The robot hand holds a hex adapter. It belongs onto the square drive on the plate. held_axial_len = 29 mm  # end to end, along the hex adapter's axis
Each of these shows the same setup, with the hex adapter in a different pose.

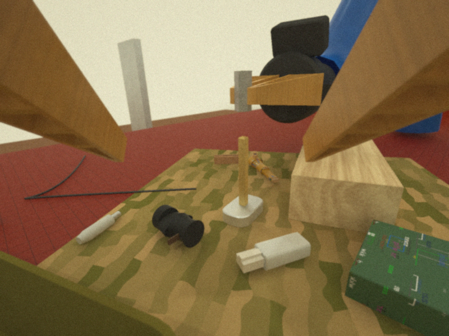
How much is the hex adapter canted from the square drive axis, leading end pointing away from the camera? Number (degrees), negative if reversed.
0
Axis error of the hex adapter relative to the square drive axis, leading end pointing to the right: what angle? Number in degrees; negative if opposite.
0

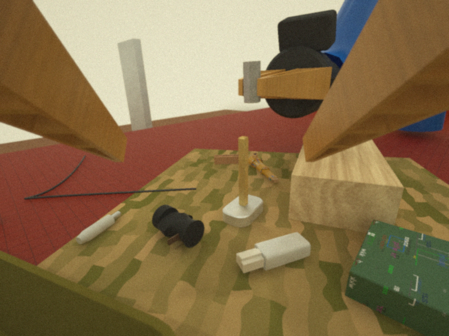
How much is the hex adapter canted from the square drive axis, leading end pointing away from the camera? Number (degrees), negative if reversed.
2
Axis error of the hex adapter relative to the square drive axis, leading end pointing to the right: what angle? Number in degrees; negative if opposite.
1

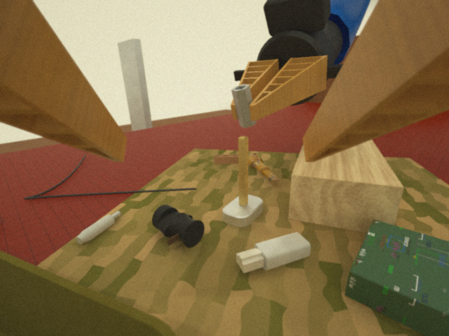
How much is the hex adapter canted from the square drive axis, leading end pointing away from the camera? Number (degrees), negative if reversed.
15
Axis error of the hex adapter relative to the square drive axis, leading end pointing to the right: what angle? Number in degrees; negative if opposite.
12

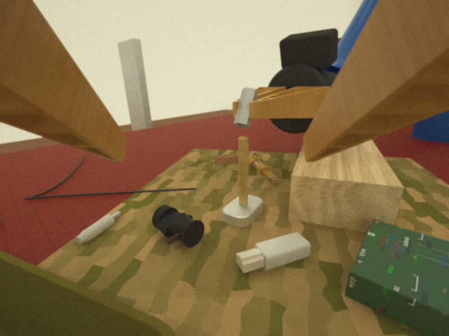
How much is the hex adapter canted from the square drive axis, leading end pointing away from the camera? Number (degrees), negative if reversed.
-25
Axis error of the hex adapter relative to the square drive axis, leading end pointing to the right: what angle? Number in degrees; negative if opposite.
-14

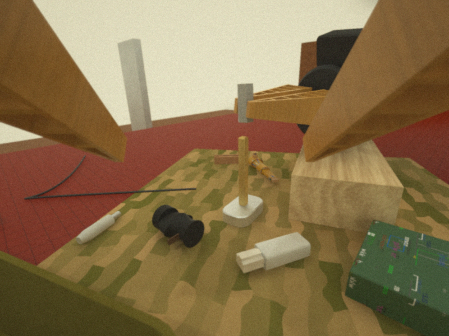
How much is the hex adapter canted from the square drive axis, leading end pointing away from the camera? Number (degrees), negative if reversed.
-1
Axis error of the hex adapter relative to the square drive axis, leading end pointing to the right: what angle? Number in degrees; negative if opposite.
1

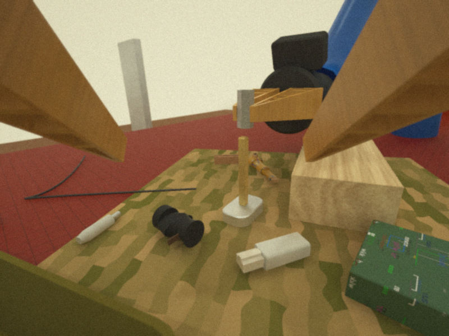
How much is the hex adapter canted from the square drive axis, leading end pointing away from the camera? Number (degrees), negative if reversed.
0
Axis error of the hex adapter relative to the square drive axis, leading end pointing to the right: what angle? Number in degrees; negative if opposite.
-1

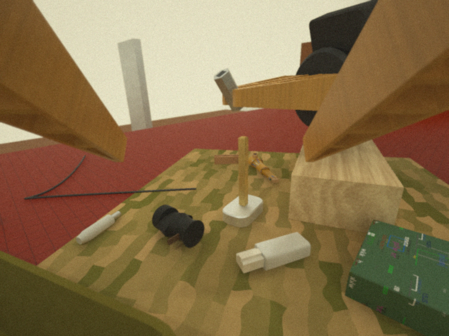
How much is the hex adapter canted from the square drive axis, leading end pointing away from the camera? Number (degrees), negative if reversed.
25
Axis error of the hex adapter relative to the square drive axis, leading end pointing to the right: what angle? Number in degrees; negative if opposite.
25

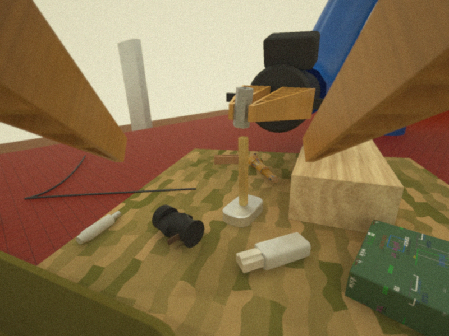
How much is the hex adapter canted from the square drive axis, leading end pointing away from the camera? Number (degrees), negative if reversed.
6
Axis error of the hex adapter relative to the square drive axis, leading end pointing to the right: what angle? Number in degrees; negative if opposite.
-6
